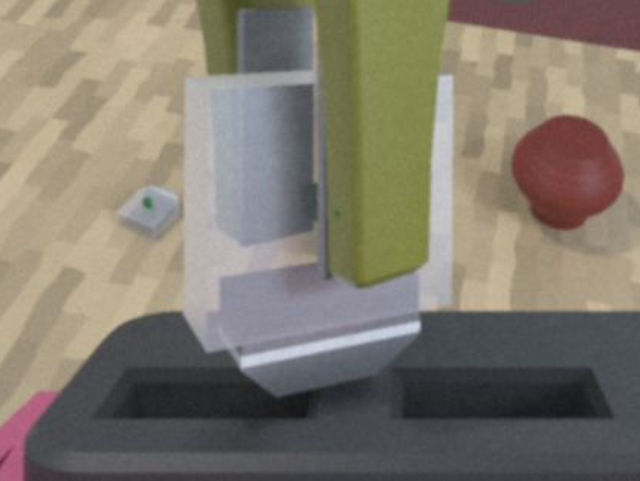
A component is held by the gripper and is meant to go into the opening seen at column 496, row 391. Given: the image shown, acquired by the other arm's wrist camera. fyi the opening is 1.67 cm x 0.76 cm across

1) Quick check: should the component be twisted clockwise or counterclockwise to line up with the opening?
clockwise
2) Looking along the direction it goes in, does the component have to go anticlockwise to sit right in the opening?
No
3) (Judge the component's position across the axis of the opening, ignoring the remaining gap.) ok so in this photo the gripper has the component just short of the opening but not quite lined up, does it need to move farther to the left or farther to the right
farther to the right
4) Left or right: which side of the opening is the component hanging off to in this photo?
left
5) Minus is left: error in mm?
-16 mm
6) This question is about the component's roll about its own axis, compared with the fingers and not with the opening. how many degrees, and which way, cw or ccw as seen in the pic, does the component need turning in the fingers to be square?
16° ccw
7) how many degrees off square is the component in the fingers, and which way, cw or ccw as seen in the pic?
16° cw
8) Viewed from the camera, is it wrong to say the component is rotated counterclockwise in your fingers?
Yes
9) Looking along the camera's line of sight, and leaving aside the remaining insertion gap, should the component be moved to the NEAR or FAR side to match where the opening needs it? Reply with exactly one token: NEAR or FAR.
NEAR
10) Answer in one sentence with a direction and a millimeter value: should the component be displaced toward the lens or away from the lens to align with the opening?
It should be displaced 1 mm toward the lens.
